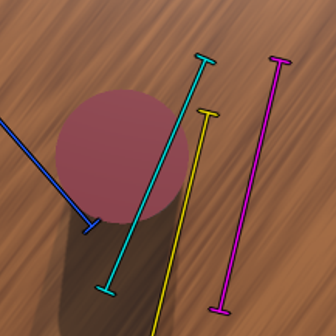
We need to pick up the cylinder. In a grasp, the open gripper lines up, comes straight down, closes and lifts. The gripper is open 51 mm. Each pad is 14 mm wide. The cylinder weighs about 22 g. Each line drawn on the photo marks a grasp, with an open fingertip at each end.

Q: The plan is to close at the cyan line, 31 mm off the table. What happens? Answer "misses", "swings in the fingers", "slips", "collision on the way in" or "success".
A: success
